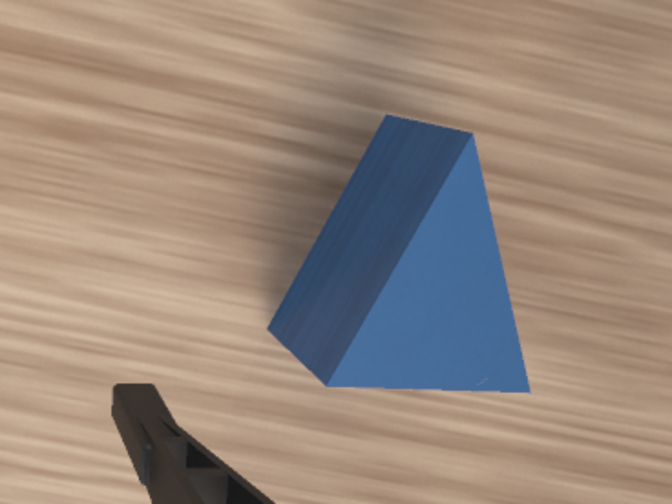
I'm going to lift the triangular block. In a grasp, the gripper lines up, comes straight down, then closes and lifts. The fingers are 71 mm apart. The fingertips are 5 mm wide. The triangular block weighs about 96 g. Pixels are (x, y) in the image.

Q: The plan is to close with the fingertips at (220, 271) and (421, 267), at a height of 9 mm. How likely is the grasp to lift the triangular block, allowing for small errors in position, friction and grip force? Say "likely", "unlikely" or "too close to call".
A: unlikely
